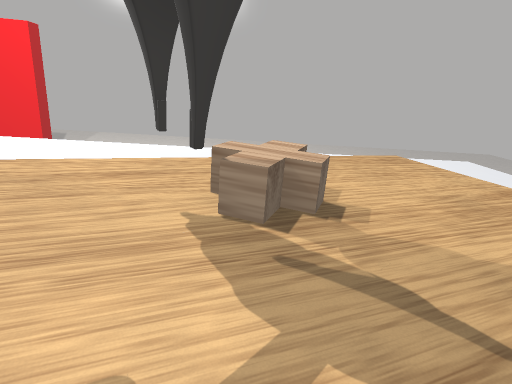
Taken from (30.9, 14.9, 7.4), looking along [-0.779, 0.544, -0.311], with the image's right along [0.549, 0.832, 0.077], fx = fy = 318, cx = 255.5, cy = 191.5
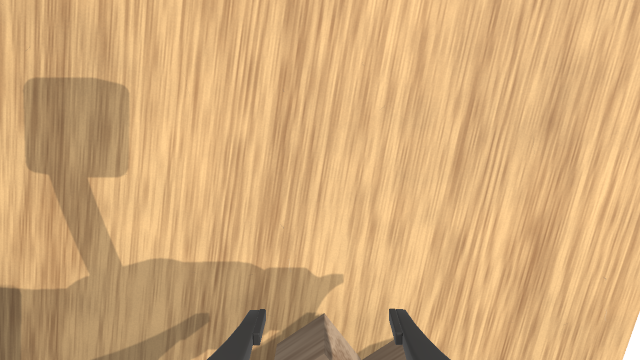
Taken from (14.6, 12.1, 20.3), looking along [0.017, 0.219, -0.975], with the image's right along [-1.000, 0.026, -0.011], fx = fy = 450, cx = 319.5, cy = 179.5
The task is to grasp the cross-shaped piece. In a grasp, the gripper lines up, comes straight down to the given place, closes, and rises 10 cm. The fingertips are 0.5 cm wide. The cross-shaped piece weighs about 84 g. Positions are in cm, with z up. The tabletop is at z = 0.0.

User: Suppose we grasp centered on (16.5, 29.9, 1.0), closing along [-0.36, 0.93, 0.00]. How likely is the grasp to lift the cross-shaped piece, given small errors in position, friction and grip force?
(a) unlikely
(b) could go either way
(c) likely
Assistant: b
